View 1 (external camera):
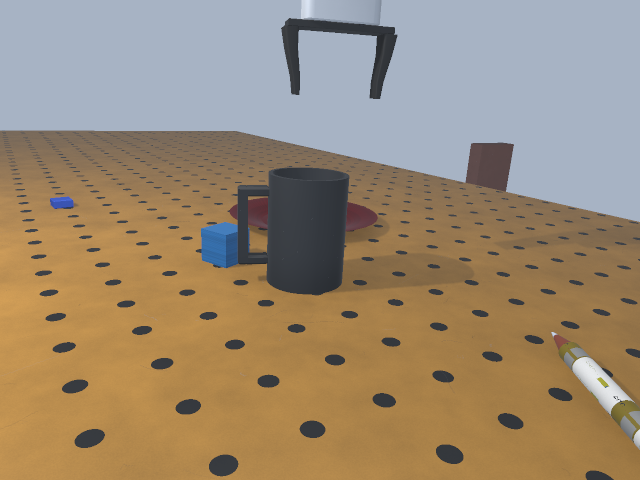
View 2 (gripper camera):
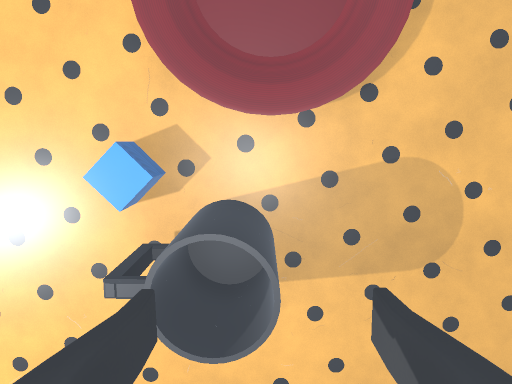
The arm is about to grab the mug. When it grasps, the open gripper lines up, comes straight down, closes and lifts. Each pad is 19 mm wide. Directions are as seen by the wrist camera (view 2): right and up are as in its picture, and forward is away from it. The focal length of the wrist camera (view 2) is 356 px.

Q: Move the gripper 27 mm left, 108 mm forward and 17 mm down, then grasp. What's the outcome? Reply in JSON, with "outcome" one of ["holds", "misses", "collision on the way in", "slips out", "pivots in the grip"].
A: {"outcome": "collision on the way in"}
